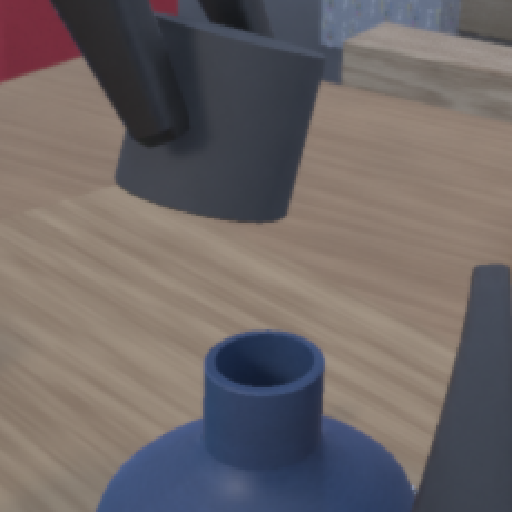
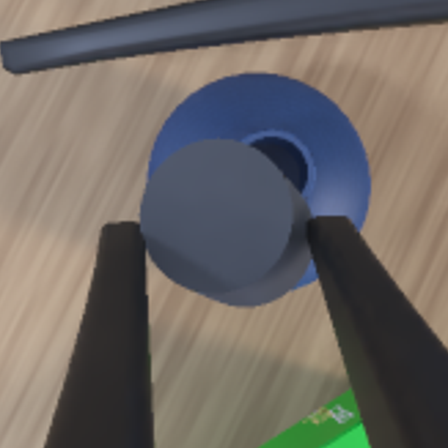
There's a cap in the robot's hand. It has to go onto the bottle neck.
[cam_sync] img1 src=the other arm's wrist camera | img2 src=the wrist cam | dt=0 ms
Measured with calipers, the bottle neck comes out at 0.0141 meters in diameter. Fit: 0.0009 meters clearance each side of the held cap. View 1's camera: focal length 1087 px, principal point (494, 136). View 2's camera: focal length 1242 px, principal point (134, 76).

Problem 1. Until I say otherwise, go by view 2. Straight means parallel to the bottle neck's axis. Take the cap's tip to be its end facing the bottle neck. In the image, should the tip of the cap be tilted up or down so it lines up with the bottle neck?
up

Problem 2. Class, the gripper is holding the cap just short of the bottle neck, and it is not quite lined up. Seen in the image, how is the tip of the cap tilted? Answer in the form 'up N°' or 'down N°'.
down 7°

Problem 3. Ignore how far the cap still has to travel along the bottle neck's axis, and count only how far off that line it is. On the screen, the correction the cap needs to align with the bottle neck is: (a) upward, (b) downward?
(a) upward

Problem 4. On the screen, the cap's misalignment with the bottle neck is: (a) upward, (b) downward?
(b) downward

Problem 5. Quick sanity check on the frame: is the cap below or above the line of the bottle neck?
Below

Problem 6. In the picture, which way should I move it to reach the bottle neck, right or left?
right

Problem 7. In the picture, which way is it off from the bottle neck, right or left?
left

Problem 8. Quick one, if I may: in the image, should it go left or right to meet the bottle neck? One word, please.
right

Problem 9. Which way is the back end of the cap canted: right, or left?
It's canted left.

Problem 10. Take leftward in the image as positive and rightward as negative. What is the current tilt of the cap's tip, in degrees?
-16°

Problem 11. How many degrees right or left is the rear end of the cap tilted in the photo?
16° left.
